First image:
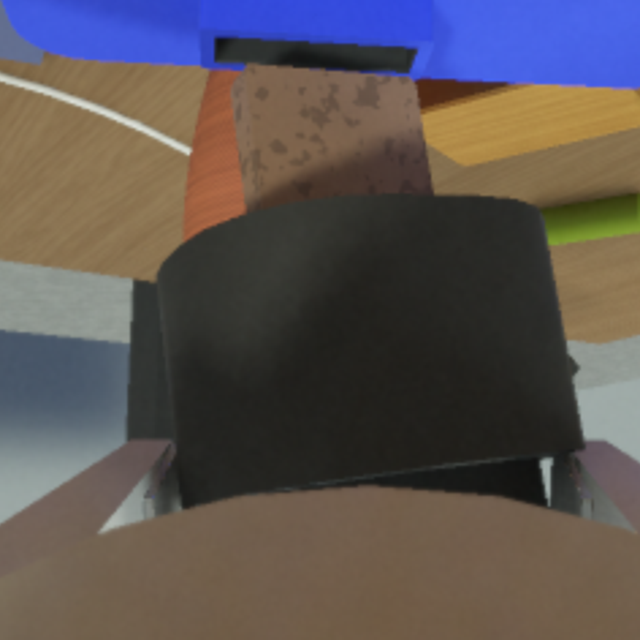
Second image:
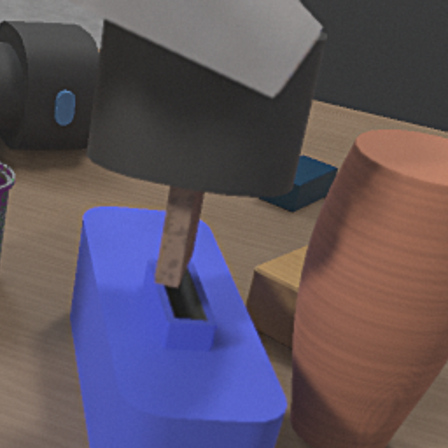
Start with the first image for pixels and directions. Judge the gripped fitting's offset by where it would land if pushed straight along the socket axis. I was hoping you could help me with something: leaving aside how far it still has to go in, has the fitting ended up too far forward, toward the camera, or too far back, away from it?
forward
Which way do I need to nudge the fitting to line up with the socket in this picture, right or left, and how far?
Left, 1 mm
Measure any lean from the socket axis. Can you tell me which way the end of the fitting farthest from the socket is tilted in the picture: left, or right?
Right
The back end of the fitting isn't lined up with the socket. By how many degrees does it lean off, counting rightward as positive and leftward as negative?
+7.9°
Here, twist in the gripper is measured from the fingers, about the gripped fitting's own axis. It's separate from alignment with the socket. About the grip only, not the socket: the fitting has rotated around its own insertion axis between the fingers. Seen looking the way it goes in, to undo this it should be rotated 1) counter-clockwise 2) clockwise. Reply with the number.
1
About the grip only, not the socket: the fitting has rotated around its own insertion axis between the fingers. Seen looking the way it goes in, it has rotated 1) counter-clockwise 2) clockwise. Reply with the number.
2
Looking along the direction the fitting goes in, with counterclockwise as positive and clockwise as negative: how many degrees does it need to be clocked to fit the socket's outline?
19.4°
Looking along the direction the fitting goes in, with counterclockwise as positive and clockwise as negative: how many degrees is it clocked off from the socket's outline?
-19.4°
